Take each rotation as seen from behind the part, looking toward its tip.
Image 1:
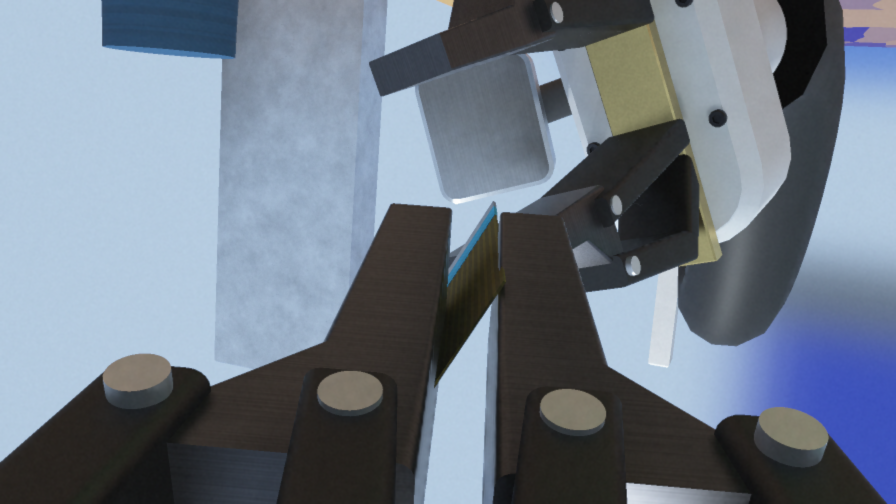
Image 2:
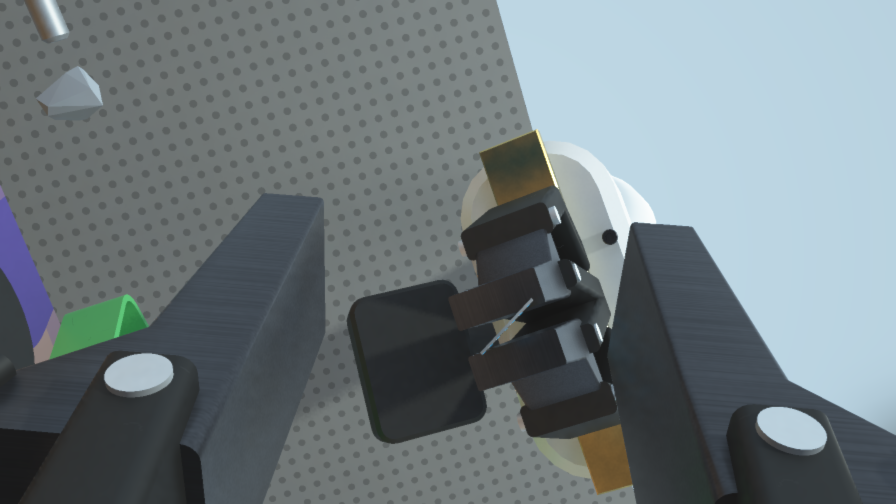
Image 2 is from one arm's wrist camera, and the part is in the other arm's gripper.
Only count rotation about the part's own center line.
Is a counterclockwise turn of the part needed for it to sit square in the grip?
Yes
